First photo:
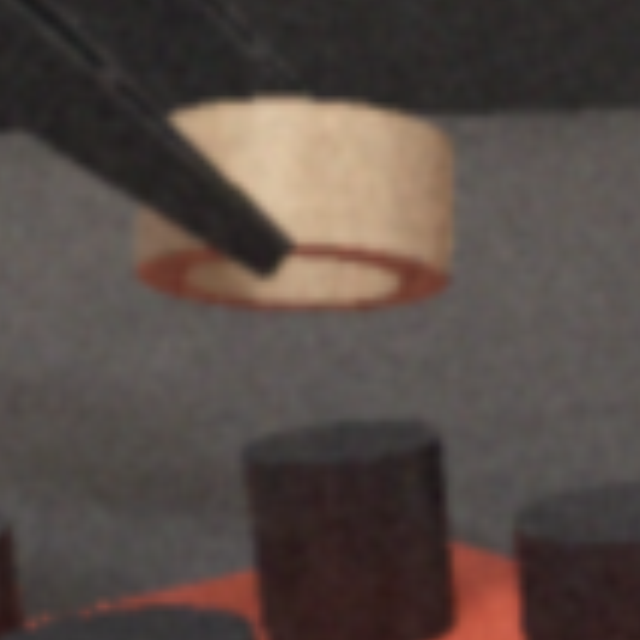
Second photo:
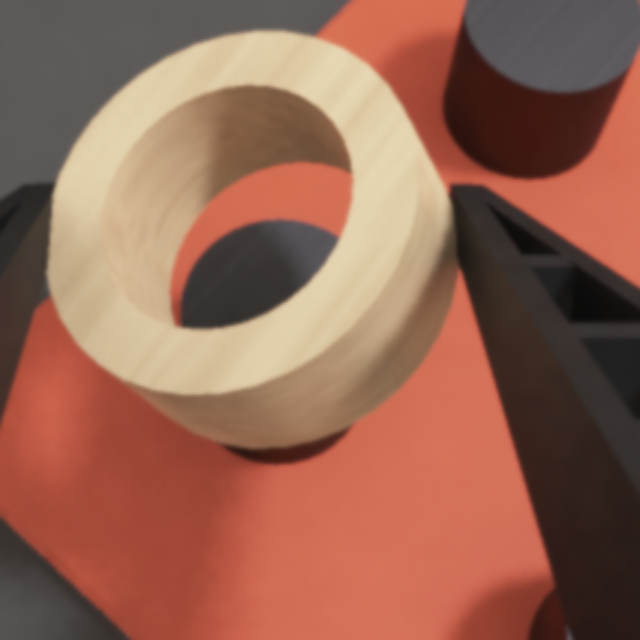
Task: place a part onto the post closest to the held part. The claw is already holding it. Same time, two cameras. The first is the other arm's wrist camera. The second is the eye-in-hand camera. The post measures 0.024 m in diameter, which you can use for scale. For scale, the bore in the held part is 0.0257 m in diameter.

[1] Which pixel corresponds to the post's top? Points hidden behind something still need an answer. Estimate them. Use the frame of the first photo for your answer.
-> (341, 440)
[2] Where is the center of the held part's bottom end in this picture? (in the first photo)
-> (292, 281)
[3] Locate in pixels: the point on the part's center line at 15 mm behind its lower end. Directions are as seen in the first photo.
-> (296, 158)
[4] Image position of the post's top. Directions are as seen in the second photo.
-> (280, 308)
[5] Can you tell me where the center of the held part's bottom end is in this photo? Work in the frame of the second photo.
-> (282, 272)
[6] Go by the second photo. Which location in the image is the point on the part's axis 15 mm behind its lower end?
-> (228, 209)
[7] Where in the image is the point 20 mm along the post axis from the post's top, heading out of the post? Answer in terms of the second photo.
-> (283, 233)
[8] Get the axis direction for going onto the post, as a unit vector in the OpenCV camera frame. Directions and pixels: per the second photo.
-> [0.00, 0.45, 0.89]
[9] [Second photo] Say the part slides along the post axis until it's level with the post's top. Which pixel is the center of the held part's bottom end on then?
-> (278, 341)
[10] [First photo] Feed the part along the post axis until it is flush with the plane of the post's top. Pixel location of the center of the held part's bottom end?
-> (309, 441)
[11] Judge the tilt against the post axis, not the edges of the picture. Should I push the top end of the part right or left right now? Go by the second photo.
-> Right
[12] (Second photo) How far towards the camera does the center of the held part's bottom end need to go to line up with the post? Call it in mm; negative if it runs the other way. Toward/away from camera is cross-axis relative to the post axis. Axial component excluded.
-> -4
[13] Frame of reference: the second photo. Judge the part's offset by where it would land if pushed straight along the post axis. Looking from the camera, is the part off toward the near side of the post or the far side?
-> Near side
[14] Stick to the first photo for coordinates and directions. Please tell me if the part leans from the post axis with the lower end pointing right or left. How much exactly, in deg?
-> Left, 7°
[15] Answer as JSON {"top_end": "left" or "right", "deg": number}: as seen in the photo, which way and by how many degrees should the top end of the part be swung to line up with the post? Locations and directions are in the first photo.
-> {"top_end": "left", "deg": 7}
